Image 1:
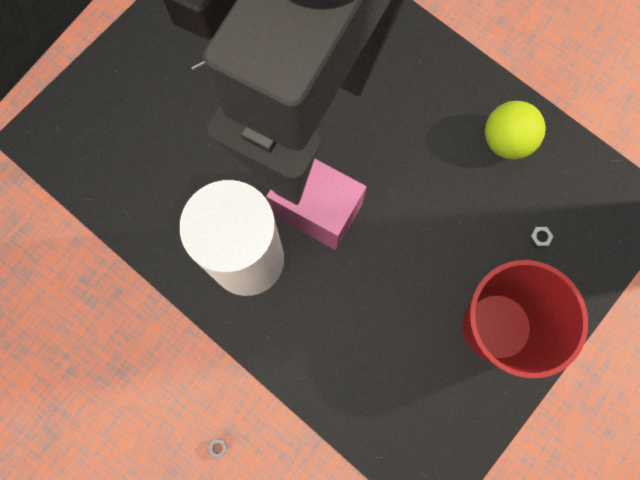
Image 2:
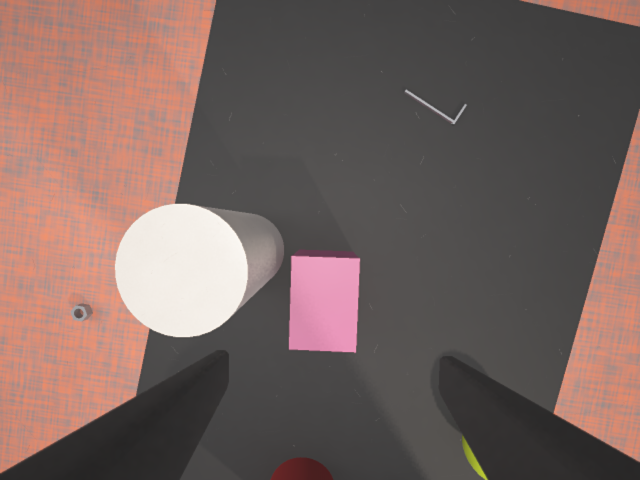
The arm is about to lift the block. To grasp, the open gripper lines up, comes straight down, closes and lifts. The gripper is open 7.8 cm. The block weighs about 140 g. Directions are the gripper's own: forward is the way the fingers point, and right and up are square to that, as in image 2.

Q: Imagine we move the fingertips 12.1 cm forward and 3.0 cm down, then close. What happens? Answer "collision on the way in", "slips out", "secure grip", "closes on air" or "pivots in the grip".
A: secure grip

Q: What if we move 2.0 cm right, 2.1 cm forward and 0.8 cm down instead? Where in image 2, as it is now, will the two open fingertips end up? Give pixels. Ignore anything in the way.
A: [289, 363] and [466, 368]

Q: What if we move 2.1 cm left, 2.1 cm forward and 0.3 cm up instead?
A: [198, 337] and [374, 342]
